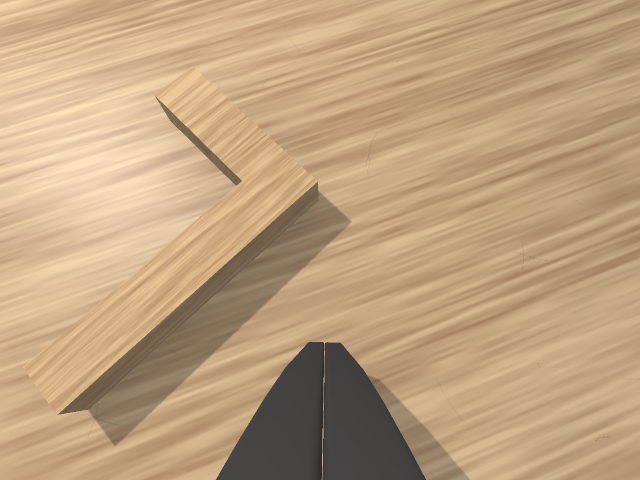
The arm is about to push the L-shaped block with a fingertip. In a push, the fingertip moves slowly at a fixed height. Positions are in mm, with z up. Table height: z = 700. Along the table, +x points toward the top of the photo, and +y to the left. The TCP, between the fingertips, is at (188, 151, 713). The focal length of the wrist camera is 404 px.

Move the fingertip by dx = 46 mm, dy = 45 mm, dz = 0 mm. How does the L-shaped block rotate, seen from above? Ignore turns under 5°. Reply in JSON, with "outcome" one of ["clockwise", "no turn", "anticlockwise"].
{"outcome": "no turn"}

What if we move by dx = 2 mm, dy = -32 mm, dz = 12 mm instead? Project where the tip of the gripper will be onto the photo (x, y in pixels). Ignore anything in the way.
(428, 348)

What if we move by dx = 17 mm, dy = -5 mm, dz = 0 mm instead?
(339, 307)
